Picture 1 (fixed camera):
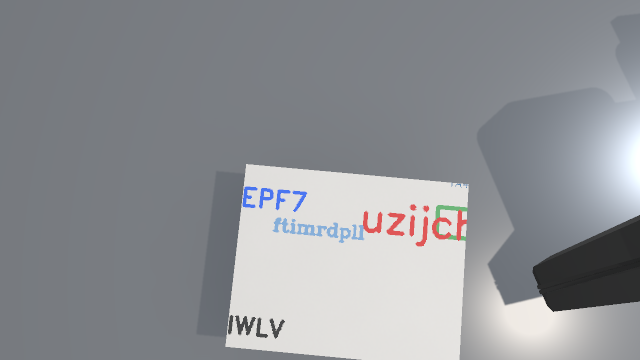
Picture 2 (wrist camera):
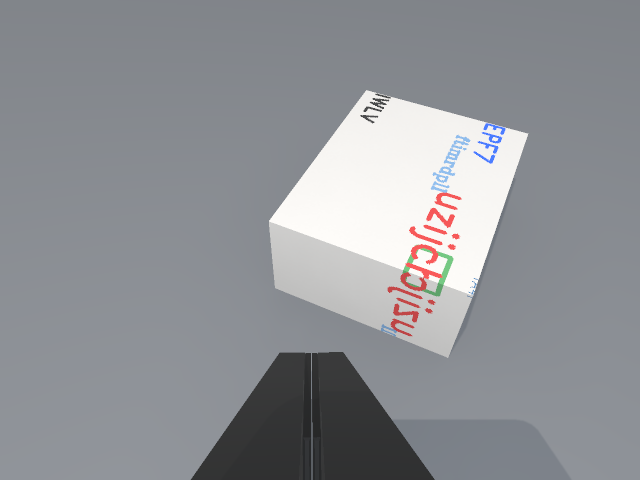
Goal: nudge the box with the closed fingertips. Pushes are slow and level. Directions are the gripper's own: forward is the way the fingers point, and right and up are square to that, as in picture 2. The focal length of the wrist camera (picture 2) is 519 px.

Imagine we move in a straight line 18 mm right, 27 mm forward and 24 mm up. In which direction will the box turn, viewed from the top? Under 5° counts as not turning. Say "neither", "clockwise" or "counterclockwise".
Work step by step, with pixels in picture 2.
The push goes from (311, 383) to (375, 261).
In picture 2, it goes mostly up.
The center of mass is at (402, 210).
The push's line passes through the center of mass.
Pushing up, through the center of mass, slides it with almost no turn.
Answer: neither

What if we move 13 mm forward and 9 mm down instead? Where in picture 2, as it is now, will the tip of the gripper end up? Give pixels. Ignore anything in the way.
(311, 395)

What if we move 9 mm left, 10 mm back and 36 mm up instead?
(264, 232)
